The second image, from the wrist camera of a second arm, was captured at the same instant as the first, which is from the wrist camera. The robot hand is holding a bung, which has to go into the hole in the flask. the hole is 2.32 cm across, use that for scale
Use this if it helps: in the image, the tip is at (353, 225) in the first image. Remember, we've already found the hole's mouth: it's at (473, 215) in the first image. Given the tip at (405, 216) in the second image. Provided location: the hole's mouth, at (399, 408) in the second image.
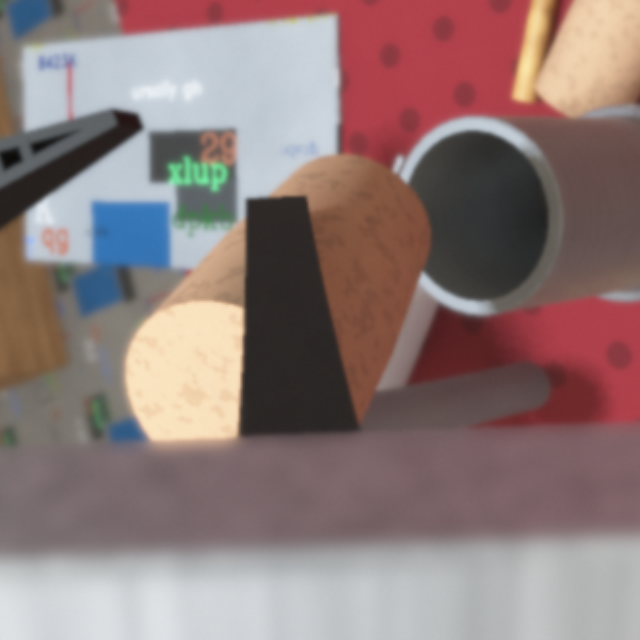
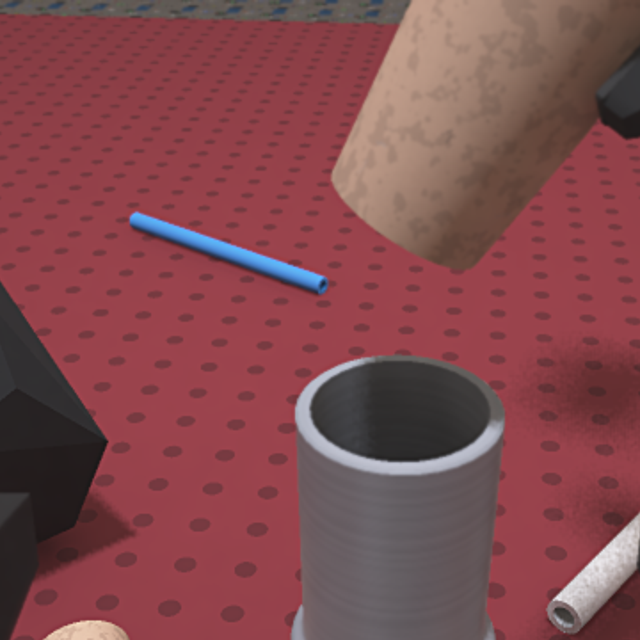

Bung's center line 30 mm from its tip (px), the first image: (260, 364)
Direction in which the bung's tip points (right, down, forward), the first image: [0.39, -0.42, 0.82]
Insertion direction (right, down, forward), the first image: [0.67, 0.01, 0.74]
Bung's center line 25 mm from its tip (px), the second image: (533, 16)
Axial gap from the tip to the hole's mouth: 26.3 mm
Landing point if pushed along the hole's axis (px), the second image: (399, 408)
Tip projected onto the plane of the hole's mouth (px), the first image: (473, 215)
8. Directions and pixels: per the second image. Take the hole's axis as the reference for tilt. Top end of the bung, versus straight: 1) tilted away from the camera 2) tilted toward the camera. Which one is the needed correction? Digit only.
2
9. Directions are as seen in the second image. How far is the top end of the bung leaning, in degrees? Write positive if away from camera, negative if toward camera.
+4°
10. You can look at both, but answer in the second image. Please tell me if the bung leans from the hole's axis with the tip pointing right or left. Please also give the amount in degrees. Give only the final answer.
Left, 30 degrees
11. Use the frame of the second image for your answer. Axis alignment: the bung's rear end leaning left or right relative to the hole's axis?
Right
